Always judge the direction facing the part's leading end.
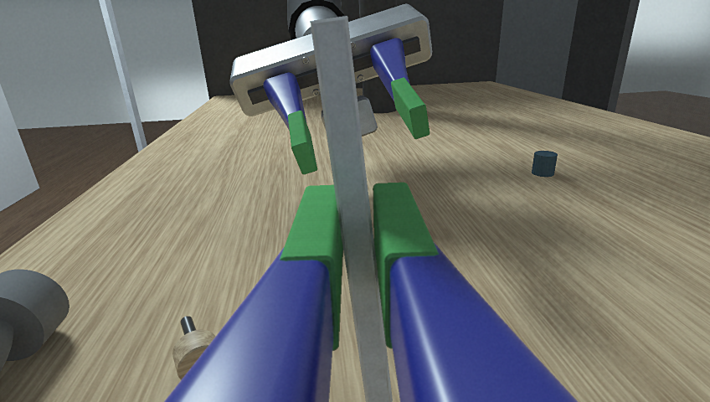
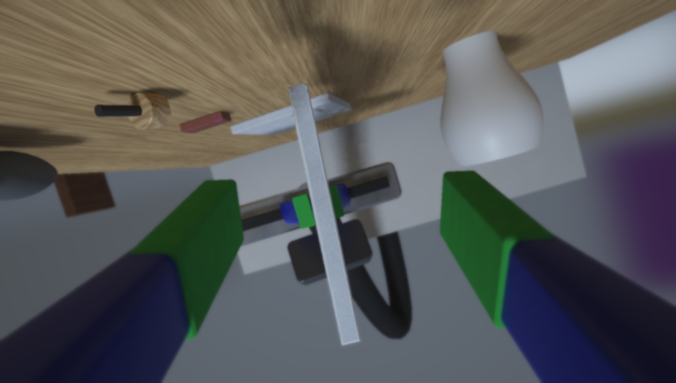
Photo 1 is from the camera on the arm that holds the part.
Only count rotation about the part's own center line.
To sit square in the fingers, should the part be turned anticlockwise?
Yes
